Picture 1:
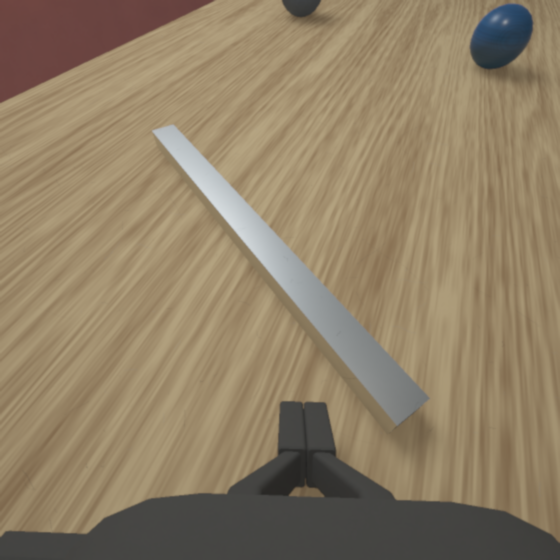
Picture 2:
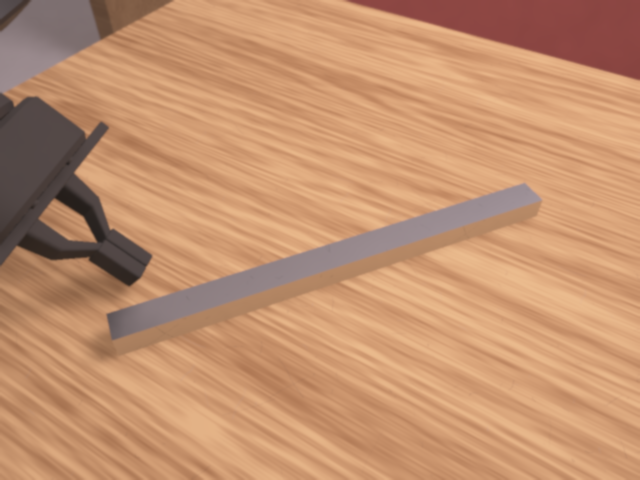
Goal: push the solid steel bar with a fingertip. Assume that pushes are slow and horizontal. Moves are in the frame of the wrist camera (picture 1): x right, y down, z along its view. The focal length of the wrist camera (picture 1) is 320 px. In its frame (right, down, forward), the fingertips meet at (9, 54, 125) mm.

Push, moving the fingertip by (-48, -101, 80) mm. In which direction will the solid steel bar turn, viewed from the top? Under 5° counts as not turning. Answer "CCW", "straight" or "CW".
straight

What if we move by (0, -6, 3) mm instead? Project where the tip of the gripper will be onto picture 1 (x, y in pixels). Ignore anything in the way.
(302, 398)
